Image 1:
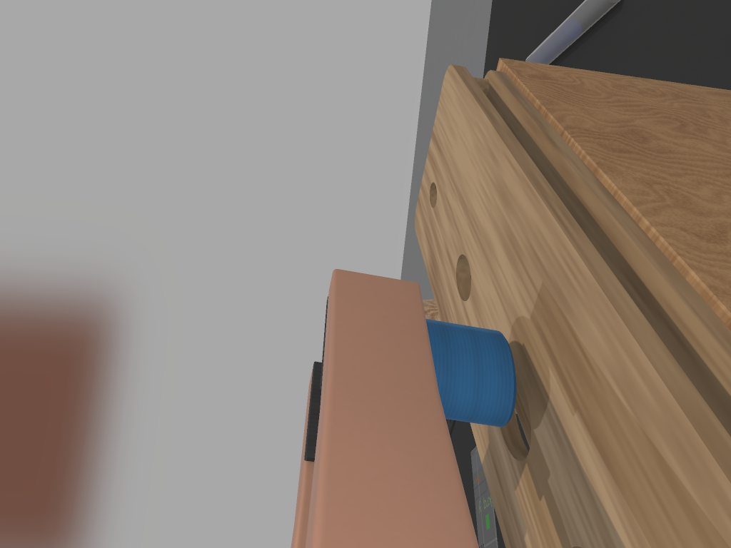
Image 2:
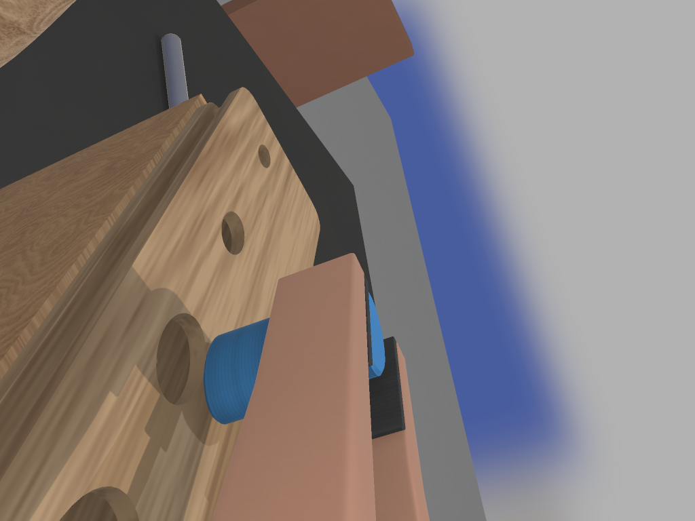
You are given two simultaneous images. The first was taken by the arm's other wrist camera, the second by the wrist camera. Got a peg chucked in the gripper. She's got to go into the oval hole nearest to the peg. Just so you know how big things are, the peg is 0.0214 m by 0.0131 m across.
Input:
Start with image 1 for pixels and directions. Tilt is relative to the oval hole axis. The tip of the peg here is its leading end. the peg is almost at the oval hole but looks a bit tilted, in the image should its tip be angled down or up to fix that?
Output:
its tip should be angled up.
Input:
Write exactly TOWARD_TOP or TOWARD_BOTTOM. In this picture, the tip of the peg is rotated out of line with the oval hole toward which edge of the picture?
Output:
TOWARD_BOTTOM
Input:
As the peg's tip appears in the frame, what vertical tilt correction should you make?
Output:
Tip tilted up
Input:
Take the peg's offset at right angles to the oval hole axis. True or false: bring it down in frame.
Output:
True
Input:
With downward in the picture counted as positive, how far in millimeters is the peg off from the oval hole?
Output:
-5.7 mm
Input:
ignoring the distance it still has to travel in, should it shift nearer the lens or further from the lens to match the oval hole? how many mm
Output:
further from the lens, 4.8 mm
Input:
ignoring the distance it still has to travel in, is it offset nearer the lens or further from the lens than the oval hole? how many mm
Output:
nearer the lens, 4.8 mm
